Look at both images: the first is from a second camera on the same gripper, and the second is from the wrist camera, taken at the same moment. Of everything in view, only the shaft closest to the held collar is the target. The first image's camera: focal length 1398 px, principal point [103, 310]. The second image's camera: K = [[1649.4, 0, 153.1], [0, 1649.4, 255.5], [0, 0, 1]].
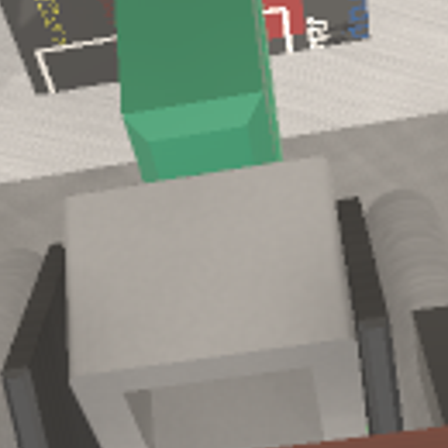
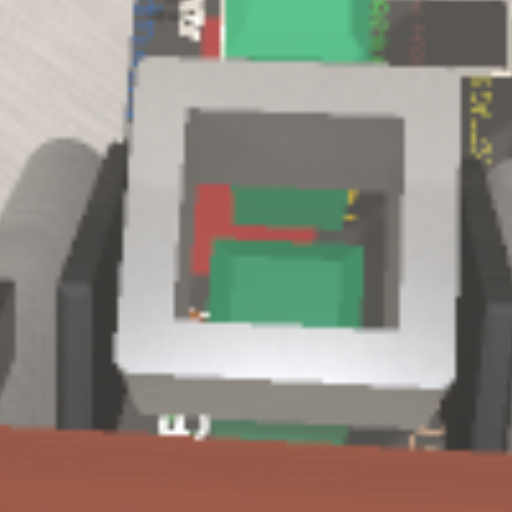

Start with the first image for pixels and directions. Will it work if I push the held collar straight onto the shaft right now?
Yes. It's lined up and straight, so slide it straight on.

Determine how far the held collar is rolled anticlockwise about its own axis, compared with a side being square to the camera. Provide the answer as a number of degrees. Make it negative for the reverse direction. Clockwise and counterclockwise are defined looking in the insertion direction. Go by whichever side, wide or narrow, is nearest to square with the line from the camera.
+5.2
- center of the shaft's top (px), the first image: [204, 162]
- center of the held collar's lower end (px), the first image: [211, 246]
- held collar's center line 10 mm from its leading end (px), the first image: [220, 342]
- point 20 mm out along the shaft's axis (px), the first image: [222, 349]
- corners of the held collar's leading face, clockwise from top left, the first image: [60, 194], [327, 151], [345, 291], [114, 324]
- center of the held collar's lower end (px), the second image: [287, 280]
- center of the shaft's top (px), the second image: [284, 310]
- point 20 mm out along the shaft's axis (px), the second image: [287, 246]
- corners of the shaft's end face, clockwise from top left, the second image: [233, 255], [340, 260], [336, 365], [227, 360]
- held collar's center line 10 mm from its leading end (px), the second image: [289, 246]
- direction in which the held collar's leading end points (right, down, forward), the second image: [0.07, 0.26, 0.96]
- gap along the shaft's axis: 9.1 mm
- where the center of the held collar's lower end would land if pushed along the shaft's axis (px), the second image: [286, 306]
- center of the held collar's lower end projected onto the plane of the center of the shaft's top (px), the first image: [203, 164]
